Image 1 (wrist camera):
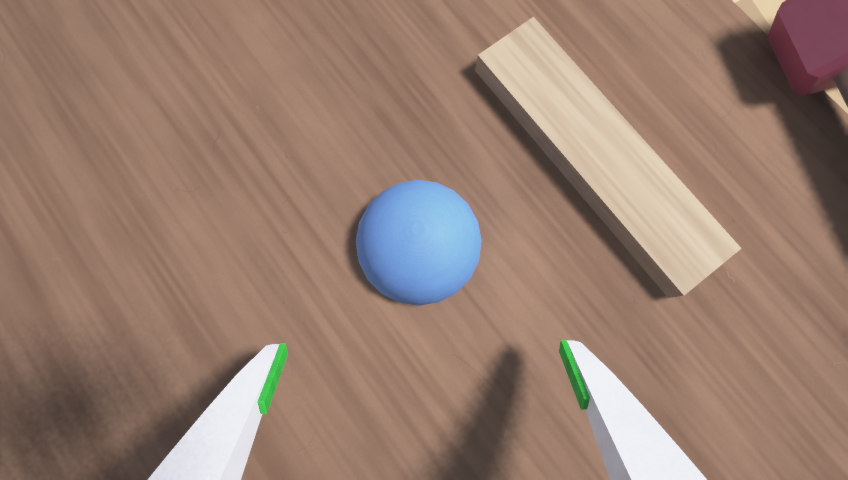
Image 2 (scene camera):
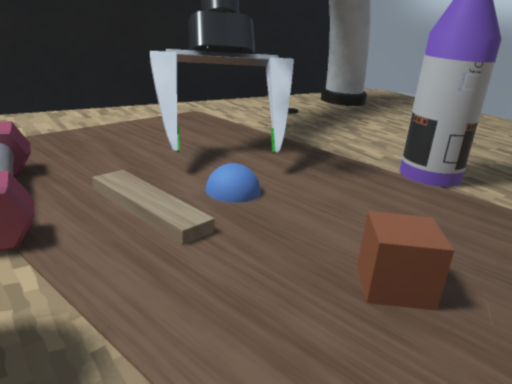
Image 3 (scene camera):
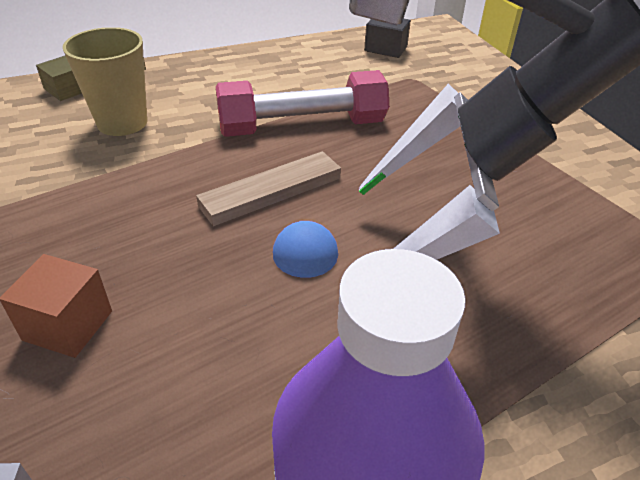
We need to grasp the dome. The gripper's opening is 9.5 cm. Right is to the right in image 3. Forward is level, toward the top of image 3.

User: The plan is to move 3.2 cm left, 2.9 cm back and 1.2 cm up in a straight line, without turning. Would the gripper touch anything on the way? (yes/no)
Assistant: no
